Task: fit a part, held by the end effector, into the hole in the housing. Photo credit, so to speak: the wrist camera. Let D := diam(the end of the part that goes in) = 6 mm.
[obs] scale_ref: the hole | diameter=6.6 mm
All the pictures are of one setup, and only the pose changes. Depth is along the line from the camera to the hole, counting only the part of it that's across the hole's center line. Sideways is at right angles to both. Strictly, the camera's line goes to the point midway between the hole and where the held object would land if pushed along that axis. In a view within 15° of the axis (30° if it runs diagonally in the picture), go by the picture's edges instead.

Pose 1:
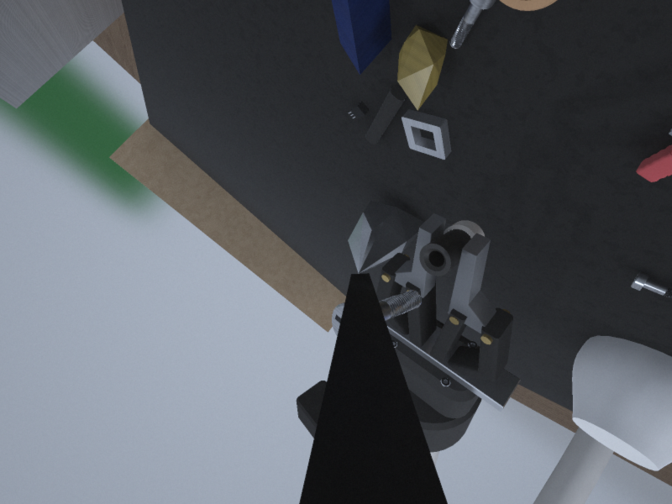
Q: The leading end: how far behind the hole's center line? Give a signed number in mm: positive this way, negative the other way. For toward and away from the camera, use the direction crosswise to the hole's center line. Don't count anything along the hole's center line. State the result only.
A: -4

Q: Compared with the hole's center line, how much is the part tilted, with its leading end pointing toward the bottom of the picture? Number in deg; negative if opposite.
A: 10
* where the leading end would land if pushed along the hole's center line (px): (452, 269)
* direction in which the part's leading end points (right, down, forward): [0.71, -0.13, 0.69]

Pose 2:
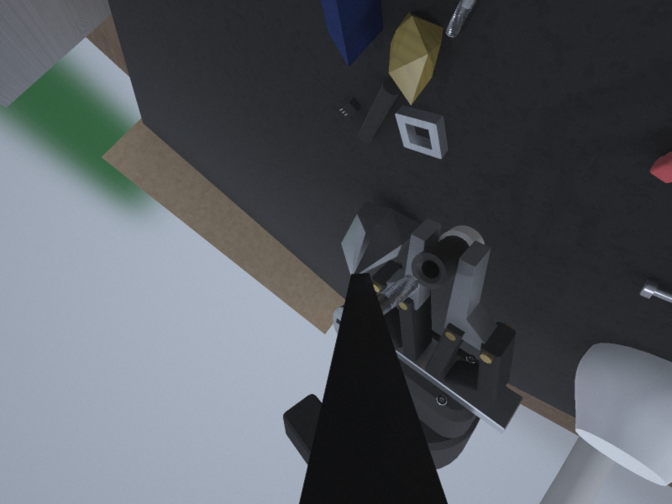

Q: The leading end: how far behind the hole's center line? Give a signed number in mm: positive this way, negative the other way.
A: 0

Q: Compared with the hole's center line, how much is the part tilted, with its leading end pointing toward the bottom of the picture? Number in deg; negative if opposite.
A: 0
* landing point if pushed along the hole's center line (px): (428, 270)
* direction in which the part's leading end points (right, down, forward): [0.67, -0.32, 0.67]

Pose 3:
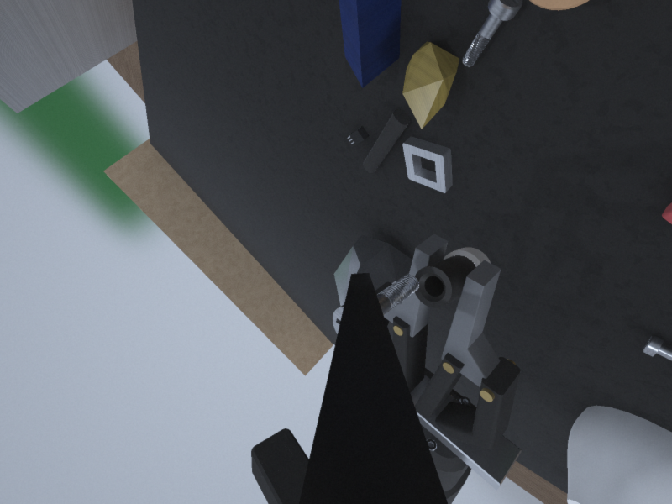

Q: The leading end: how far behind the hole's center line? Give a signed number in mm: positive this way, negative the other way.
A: 5

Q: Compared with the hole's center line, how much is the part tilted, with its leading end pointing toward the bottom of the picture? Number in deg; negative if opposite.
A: -8
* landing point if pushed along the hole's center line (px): (413, 282)
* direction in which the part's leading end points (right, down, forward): [0.67, -0.32, 0.67]

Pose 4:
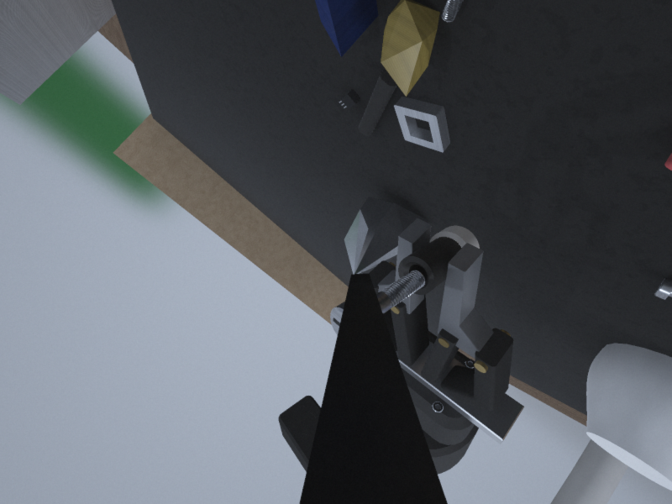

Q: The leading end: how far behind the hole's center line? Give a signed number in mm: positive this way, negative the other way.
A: -1
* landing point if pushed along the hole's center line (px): (419, 277)
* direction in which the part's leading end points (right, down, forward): [0.75, -0.37, 0.56]

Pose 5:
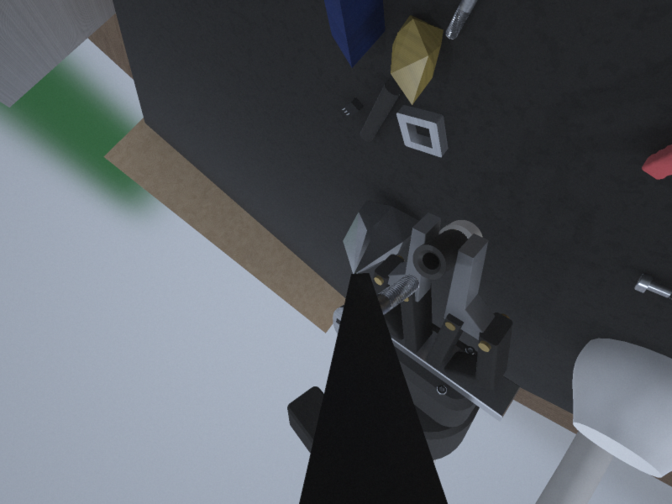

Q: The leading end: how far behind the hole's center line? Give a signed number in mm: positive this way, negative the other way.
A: -2

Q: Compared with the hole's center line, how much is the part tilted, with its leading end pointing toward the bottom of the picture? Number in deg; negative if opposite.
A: 0
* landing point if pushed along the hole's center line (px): (437, 264)
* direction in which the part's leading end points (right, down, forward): [0.67, -0.32, 0.67]

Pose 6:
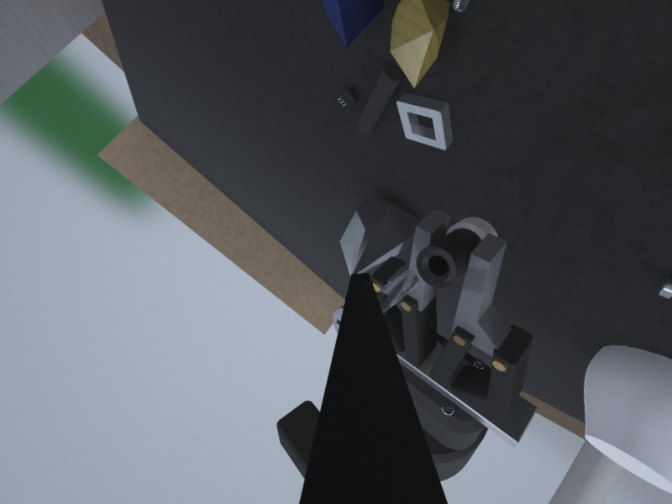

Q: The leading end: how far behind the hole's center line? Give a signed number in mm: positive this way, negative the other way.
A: 10

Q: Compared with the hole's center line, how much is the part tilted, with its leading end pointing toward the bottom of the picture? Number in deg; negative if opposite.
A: -3
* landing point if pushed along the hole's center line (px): (411, 278)
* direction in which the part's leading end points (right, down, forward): [0.65, -0.37, 0.66]
